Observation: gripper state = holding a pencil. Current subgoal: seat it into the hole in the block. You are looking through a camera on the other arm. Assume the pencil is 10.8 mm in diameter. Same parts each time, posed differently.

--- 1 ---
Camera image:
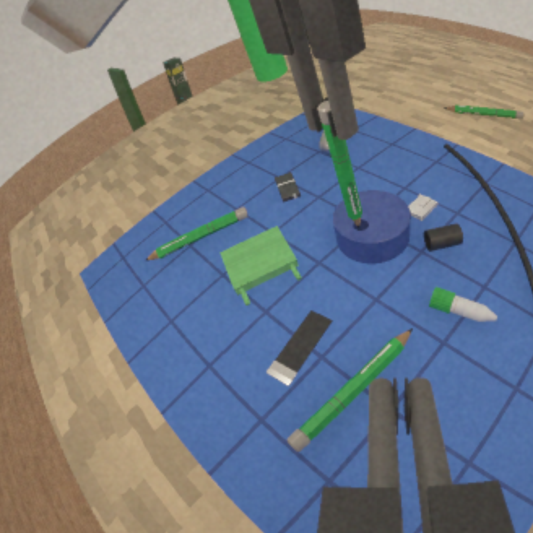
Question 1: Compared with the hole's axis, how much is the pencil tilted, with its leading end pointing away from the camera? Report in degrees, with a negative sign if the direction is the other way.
+6
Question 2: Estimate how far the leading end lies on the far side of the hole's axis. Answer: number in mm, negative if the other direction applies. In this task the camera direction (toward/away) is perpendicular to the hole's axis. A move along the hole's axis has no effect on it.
-1.9
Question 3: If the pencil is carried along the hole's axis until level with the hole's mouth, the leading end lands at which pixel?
[358, 227]

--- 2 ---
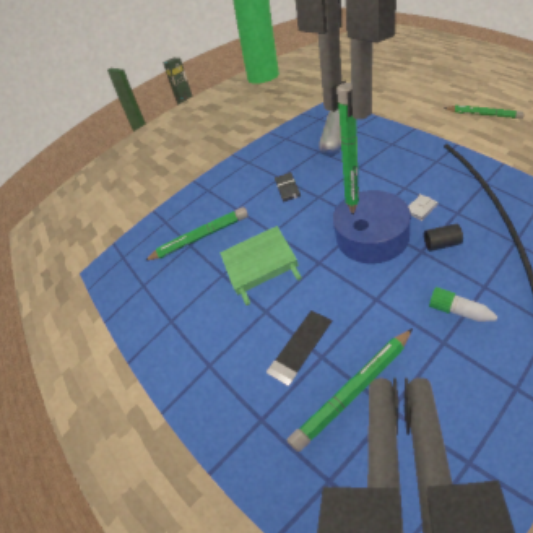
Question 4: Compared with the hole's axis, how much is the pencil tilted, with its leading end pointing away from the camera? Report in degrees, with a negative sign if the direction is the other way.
+2
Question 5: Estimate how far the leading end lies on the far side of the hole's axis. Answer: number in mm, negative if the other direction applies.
+10.3
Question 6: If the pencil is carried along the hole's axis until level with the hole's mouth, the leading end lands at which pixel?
[353, 216]

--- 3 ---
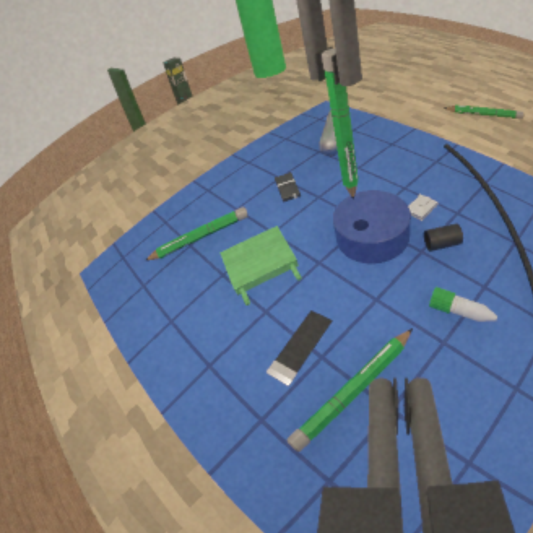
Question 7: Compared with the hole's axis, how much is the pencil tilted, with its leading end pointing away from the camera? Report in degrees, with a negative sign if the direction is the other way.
+1
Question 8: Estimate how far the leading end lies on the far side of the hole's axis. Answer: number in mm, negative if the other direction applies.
-0.7
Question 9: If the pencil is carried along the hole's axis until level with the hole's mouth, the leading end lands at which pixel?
[356, 226]

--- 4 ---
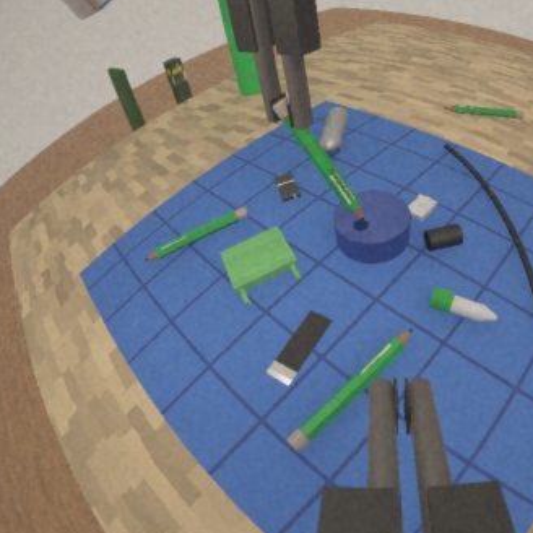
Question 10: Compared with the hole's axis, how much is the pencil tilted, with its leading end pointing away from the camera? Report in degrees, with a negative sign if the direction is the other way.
-10
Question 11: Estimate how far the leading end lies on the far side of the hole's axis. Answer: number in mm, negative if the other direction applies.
+1.4
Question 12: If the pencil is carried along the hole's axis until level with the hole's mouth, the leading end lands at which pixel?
[363, 223]

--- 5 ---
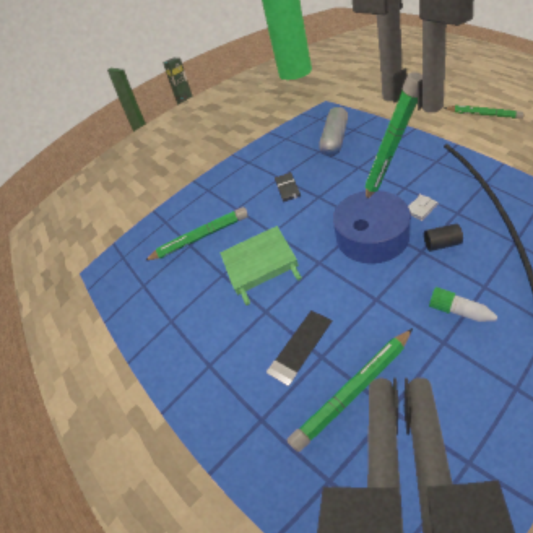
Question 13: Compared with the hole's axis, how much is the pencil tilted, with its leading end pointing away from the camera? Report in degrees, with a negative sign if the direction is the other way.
+13
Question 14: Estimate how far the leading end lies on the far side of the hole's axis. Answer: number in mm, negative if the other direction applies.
+5.4
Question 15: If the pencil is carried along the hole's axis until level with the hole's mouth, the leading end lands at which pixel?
[368, 219]

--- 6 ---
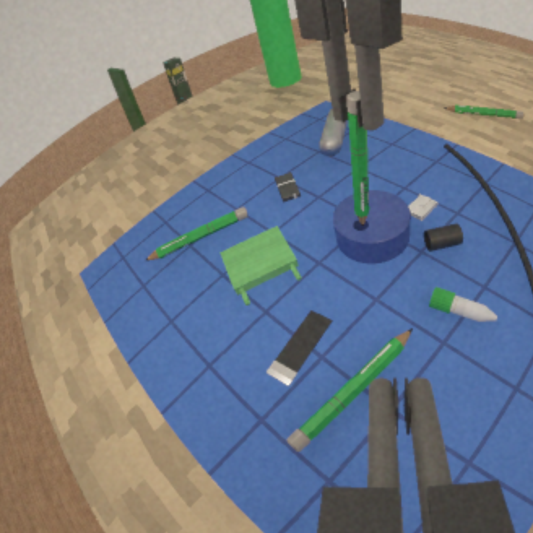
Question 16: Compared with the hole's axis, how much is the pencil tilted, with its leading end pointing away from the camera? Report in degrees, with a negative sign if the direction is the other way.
+3
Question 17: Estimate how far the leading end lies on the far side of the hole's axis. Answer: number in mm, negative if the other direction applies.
-2.6
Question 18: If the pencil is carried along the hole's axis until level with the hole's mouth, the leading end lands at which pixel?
[362, 227]

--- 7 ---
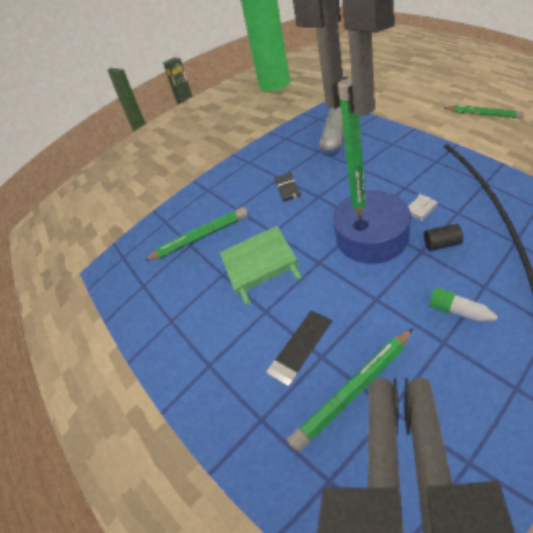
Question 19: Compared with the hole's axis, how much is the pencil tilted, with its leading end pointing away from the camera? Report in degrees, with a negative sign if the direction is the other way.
0
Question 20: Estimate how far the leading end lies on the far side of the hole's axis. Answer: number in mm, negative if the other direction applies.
0.0
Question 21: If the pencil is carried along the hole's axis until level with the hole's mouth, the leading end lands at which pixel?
[360, 225]

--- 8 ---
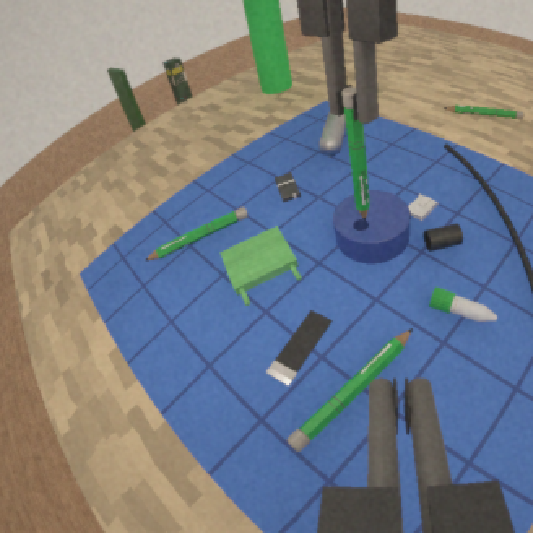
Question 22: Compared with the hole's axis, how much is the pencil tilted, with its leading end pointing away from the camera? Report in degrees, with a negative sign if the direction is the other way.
+1
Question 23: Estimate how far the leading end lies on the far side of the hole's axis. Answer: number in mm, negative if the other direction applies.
+5.0
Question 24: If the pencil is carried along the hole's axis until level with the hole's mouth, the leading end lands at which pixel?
[364, 220]
